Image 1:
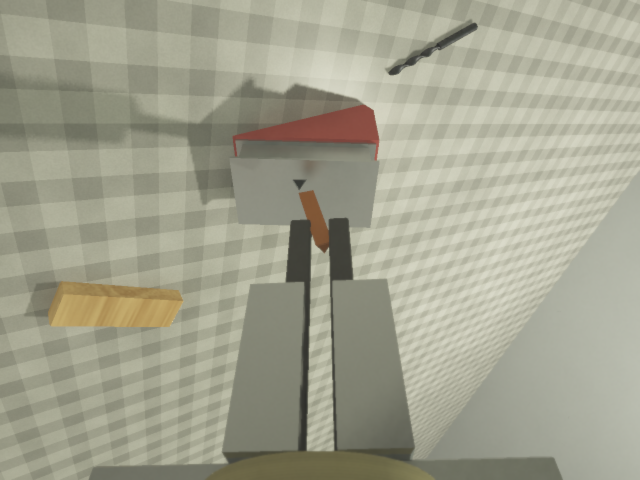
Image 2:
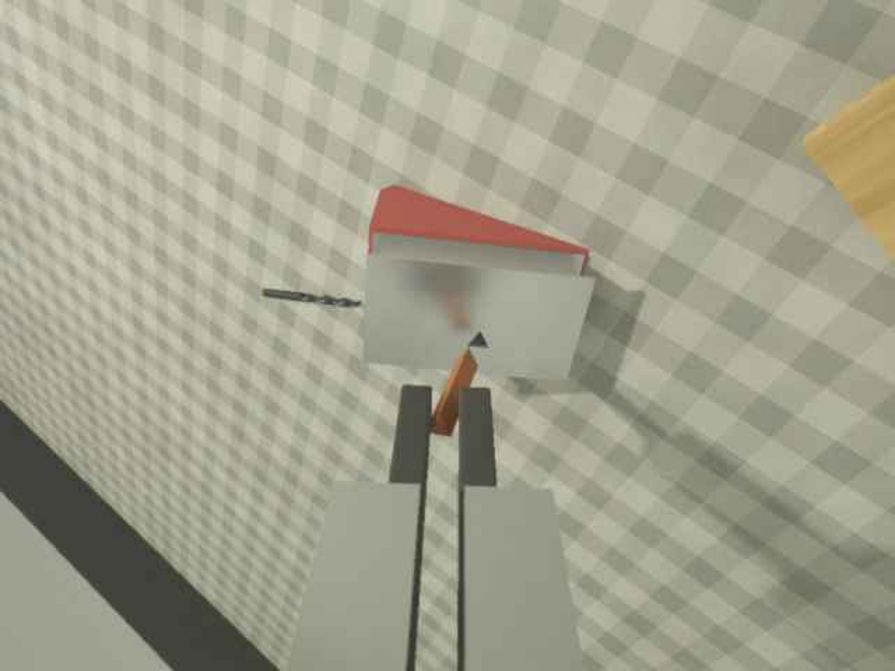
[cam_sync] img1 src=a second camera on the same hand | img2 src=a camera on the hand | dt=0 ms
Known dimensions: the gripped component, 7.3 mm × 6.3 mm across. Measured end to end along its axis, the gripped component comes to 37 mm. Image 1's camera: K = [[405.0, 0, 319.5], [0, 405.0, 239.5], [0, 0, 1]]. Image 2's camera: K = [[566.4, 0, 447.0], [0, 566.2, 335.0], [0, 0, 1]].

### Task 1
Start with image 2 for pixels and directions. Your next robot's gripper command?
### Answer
Tilt the gripped component's tail end 14 deg right and 4 deg farther from the camera, pivoting on its tip. Roll it 5 deg clockwise, as seen from its tail end. Move the gripped component 3.8 mm right and 0.6 mm farther from the camera. Then slide it straight in.
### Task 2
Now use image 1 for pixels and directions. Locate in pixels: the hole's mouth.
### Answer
[299, 183]
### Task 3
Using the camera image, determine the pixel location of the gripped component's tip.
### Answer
[306, 194]
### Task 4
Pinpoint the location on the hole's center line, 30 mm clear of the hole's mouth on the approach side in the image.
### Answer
[295, 221]
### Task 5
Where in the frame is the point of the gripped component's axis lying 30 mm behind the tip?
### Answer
[320, 236]
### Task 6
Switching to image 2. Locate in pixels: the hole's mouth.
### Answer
[478, 341]
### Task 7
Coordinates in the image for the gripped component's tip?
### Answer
[467, 357]
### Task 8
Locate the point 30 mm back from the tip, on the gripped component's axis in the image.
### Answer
[444, 414]
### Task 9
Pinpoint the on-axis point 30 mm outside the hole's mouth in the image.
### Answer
[482, 400]
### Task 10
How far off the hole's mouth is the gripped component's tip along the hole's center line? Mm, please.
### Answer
9.3 mm
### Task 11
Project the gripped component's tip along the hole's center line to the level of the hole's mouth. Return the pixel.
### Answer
[467, 340]
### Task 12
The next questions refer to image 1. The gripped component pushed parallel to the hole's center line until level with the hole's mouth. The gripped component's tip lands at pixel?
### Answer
[306, 183]
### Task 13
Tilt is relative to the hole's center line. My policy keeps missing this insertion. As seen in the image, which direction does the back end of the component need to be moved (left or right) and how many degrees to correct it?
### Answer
Left, 14 degrees
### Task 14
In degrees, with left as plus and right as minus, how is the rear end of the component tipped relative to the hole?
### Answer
-14°
